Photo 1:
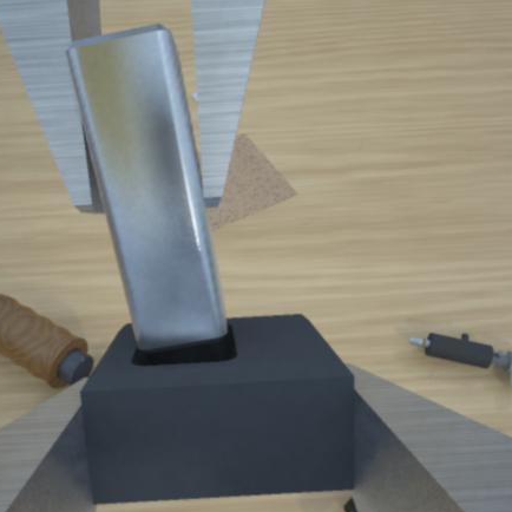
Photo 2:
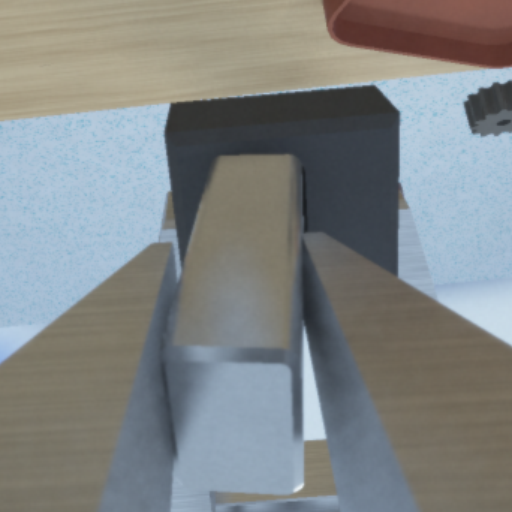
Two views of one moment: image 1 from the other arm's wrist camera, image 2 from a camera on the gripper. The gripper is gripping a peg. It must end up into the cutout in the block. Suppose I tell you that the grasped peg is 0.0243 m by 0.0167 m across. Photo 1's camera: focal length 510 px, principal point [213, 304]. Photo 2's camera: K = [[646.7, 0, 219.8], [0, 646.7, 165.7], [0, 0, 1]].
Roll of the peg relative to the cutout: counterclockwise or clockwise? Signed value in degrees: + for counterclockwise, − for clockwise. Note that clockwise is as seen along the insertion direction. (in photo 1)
-1
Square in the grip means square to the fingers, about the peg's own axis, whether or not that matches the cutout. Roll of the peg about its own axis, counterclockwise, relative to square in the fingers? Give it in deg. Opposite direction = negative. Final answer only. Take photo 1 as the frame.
0
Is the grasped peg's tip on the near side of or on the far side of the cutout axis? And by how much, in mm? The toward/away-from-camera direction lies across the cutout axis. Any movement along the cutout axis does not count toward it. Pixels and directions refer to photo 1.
Far side, 4.0 mm
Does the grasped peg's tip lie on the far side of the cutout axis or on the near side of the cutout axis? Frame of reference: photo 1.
Far side
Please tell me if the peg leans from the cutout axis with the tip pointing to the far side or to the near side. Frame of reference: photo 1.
Far side
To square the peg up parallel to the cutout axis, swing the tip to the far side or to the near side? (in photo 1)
Near side
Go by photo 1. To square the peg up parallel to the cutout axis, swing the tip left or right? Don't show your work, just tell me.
Left
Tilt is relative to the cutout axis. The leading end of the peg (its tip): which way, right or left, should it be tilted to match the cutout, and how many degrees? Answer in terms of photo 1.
Left, 8°
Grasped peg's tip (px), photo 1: [186, 327]
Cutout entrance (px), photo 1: [186, 341]
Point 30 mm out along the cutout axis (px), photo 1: [175, 183]
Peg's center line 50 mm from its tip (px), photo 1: [129, 59]
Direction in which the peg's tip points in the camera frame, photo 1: [0.18, 0.94, 0.29]
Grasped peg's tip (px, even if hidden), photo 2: [258, 209]
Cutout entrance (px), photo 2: [259, 223]
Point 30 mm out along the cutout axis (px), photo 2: [272, 312]
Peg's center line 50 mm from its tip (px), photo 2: [234, 416]
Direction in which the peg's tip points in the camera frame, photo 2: [0.11, -0.45, 0.89]
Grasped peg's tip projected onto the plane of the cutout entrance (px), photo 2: [258, 205]
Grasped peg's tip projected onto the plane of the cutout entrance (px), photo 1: [187, 336]
